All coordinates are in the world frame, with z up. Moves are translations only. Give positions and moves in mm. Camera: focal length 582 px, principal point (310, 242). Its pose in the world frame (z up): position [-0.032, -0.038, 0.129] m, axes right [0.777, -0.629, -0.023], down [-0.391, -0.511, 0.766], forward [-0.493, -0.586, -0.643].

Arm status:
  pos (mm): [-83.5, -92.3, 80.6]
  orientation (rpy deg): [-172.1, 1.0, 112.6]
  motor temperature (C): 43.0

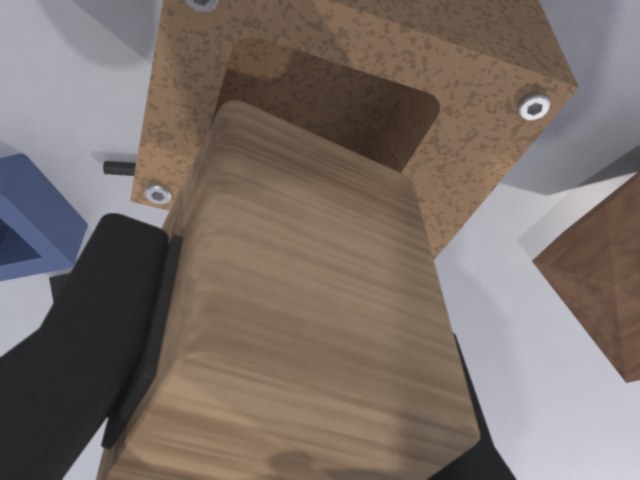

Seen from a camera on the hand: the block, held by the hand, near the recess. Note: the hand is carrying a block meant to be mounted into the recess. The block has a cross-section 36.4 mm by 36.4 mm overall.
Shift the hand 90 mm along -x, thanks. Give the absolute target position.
[-173.5, -92.3, 80.6]

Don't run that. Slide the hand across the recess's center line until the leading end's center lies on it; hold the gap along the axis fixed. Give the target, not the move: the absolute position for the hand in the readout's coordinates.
[-77.3, -92.8, 80.6]
